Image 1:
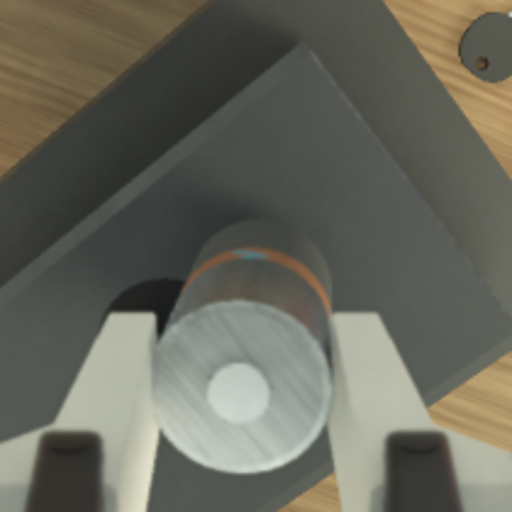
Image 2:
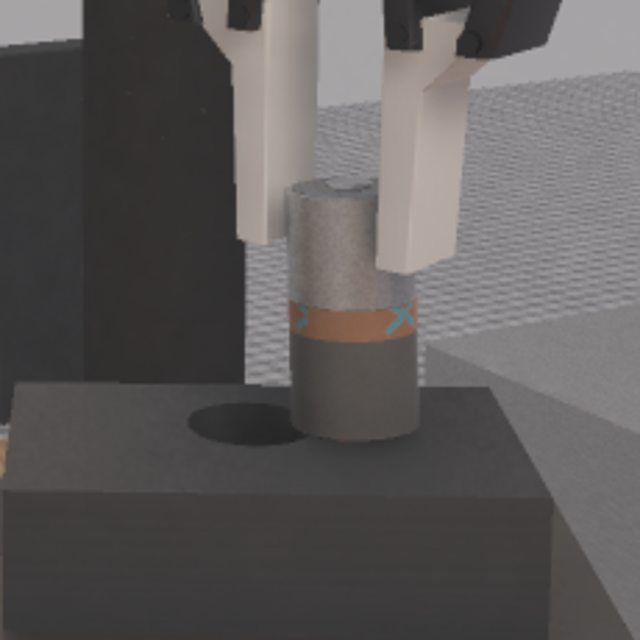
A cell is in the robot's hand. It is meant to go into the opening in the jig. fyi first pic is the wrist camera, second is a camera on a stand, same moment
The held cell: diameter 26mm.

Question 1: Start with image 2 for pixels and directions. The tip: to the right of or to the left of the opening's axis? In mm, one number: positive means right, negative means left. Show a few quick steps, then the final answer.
Tip at (354, 423), opening at (250, 423)
Gap along the axis ≈ 0.9 mm
Pushed straight in, it lands at (354, 428)
Its miss has a component of 104.2 px right
Scale that way ≈ 4.87 px/mm
Offset = 104.2 / 4.87 = 21.4 mm
Answer: 21.4
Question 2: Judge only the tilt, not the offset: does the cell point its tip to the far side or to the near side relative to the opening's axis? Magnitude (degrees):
Near side, 3°
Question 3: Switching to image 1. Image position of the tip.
(260, 287)
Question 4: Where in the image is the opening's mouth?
(166, 344)
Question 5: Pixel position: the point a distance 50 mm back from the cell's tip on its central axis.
(239, 390)
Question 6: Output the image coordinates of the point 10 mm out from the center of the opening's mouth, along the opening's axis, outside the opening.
(162, 364)
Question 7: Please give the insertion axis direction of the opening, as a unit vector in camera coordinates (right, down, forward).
[0.01, -0.36, 0.93]
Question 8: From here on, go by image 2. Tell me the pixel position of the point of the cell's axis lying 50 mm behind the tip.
(349, 187)
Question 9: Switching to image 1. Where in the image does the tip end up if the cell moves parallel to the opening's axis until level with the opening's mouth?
(260, 285)
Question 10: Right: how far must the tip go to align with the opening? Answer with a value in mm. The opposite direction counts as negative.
-16.2
